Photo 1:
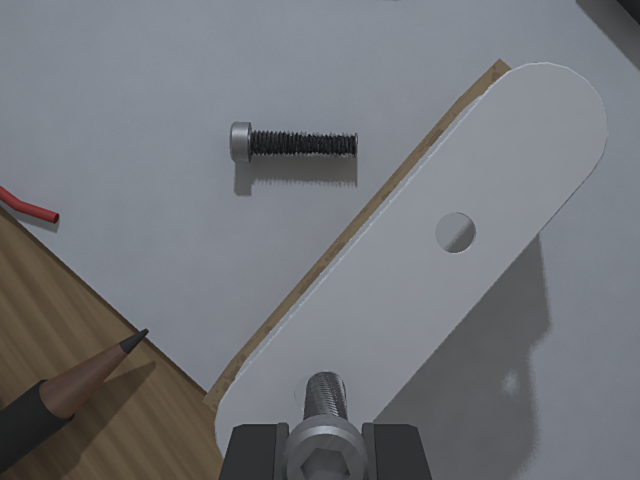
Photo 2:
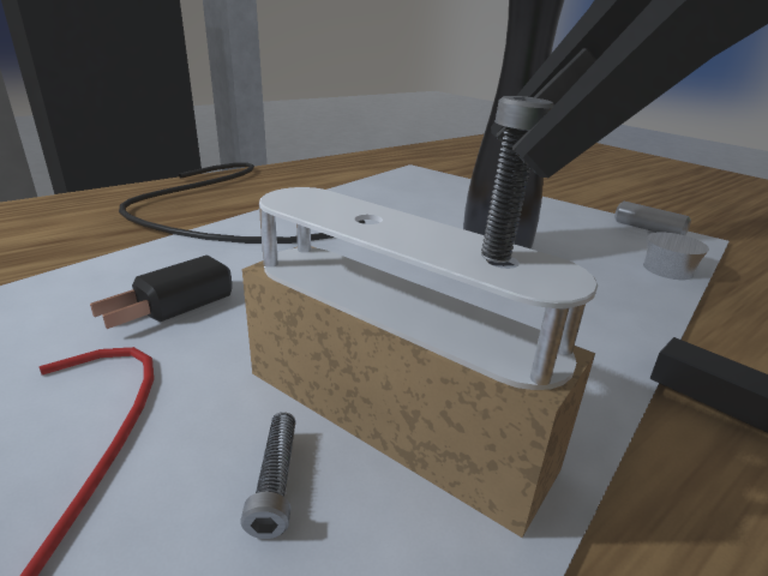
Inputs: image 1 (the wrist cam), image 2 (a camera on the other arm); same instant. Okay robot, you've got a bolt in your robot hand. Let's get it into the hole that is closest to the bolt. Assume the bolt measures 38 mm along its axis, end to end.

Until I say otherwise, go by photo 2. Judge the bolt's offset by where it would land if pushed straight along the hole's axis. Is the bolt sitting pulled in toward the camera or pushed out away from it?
Pushed out away from the camera, 1.7 mm.
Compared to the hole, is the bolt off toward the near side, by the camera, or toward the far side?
Toward the far side, 1.7 mm.
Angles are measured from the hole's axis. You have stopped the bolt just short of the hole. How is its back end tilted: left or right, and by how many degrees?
Right, 2°
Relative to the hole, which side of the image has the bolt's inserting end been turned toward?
Left
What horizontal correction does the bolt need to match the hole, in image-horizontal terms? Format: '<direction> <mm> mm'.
right 1.9 mm
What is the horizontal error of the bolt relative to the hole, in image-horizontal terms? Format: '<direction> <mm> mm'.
left 1.9 mm
